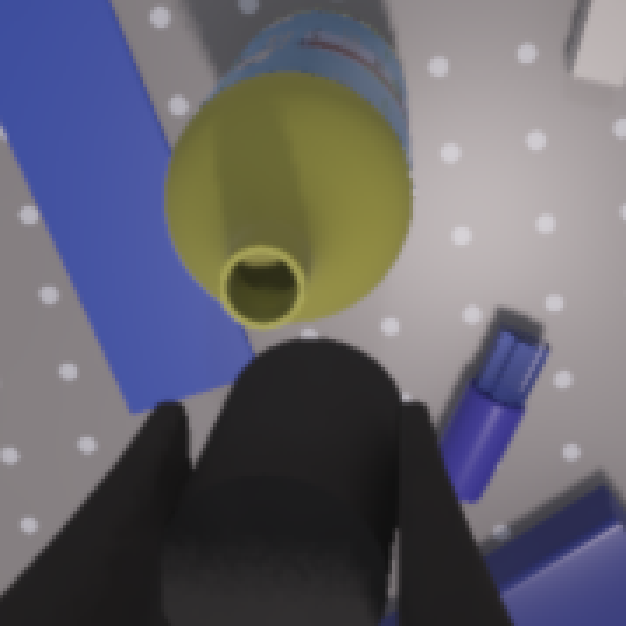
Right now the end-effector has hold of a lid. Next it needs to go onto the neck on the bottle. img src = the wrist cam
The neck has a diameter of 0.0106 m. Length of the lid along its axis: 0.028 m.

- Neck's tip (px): (262, 288)
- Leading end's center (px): (316, 422)
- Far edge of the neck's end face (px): (253, 329)
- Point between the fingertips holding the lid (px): (294, 482)
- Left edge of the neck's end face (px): (218, 278)
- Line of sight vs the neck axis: 19 degrees
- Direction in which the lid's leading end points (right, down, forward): [0.06, -0.34, 0.94]
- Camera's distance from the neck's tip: 15.4 cm
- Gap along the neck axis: 38.9 mm
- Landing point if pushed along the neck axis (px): (334, 289)
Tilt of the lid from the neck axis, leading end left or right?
Right
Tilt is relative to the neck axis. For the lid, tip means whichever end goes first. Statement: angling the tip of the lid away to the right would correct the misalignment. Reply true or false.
false
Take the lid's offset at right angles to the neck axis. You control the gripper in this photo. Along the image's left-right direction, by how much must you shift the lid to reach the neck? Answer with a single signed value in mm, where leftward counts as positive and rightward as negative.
+8.4 mm
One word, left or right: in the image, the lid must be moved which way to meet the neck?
left
